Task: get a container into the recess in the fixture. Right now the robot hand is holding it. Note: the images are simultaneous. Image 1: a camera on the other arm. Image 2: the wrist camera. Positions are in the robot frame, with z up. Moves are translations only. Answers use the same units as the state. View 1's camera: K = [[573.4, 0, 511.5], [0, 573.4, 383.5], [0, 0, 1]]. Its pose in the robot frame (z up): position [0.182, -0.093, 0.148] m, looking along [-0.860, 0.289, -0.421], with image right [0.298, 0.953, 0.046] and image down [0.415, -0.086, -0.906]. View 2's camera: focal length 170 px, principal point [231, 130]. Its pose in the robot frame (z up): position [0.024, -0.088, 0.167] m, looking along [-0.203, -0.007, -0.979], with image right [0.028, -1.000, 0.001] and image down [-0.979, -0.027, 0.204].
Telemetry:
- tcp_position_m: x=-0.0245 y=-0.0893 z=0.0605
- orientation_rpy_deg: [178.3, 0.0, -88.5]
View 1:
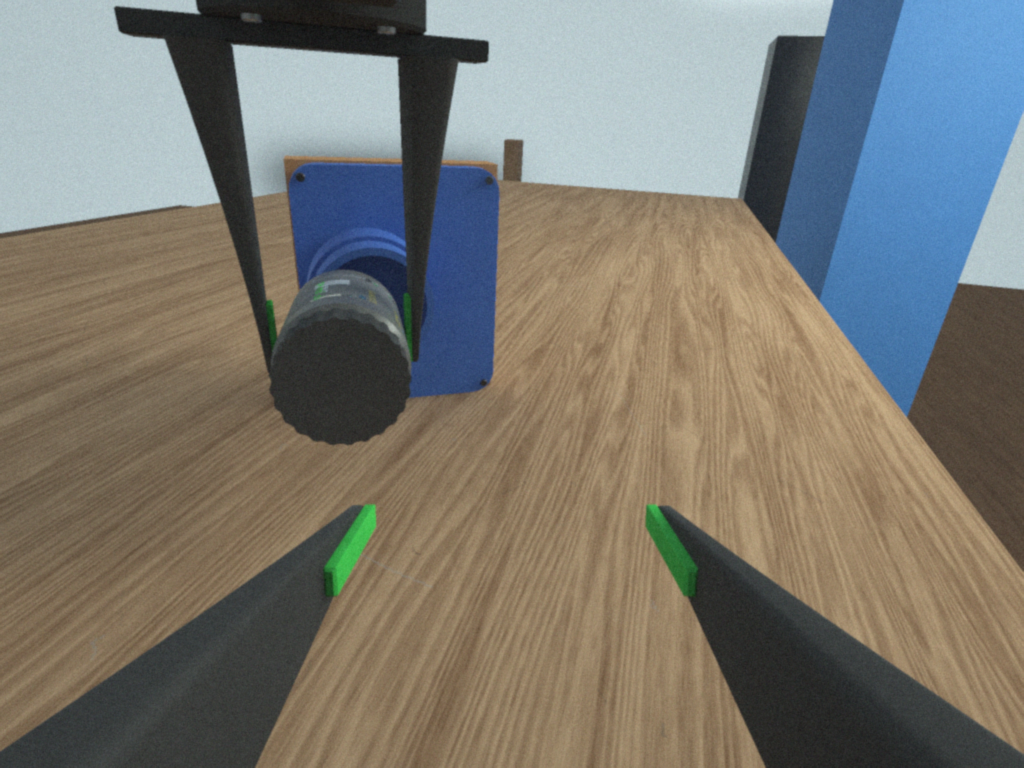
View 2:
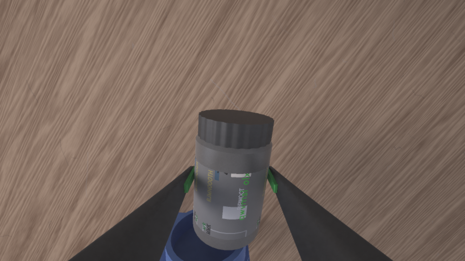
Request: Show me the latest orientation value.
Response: [178.3, 0.0, -88.5]

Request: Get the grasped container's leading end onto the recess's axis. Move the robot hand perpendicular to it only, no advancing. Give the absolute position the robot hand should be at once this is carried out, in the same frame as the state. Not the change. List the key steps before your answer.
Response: Now at x=-0.0245 y=-0.0893 z=0.0605
Move by x=0.0000 y=0.0127 z=0.0038
x: -0.0245 + 0.0000 = -0.0245
y: -0.0893 + 0.0127 = -0.0766
z: 0.0605 + 0.0038 = 0.0643
So: x=-0.0245 y=-0.0766 z=0.0643
